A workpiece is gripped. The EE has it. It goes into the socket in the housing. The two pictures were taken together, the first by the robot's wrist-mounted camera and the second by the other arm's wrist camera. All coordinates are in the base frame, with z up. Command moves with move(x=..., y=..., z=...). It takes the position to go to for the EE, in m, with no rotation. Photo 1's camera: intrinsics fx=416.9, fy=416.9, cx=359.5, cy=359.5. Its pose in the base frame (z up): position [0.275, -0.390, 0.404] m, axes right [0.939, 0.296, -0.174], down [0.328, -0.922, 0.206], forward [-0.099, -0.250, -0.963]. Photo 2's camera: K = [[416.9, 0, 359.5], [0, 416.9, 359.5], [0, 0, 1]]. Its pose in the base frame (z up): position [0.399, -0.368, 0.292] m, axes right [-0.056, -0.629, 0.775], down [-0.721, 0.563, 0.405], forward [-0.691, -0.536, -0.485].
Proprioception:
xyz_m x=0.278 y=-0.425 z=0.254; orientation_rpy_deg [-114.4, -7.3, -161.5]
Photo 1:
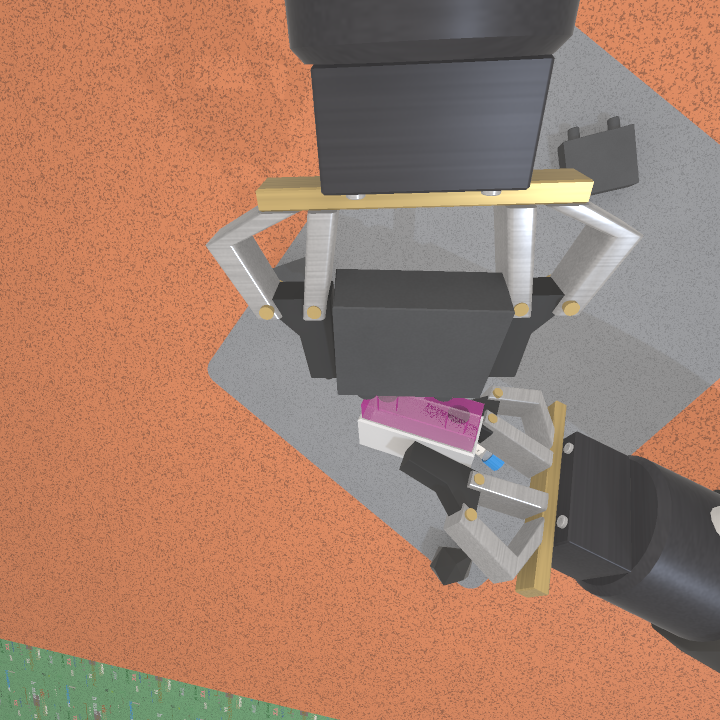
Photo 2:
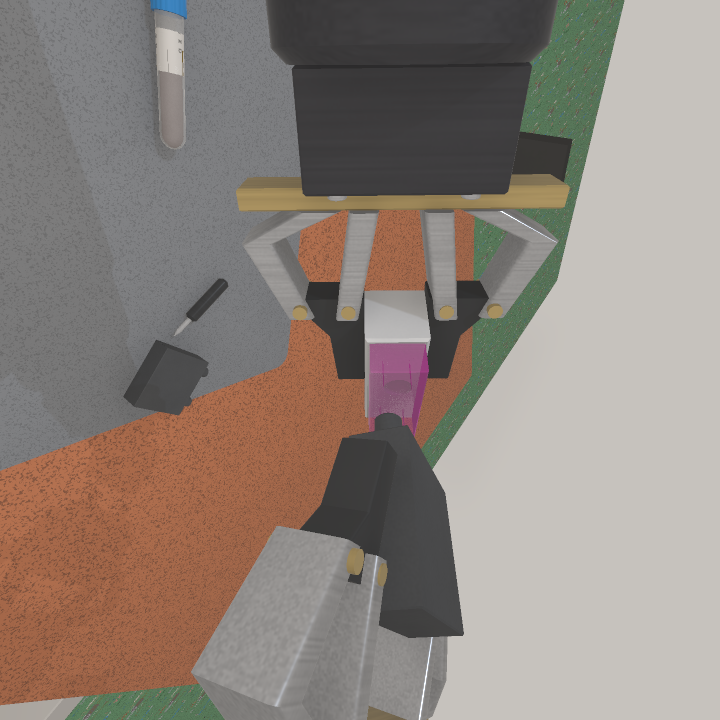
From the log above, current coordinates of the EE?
x=0.278 y=-0.425 z=0.254

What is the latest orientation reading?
[-114.4, -7.3, -161.5]

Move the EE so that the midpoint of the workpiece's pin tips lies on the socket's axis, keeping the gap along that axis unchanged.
move(x=0.285, y=-0.423, z=0.253)

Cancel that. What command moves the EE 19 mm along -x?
move(x=0.259, y=-0.425, z=0.254)
